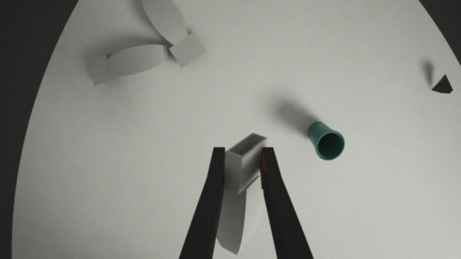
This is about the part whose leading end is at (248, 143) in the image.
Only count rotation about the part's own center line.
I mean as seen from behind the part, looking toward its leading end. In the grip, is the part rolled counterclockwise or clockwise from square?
Counterclockwise
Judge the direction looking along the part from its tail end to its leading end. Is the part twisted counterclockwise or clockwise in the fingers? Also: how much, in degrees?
Counterclockwise, 32.0°
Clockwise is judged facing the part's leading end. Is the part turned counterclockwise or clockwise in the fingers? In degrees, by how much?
Clockwise, 32.0°
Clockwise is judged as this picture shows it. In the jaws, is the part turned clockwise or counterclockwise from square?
Clockwise
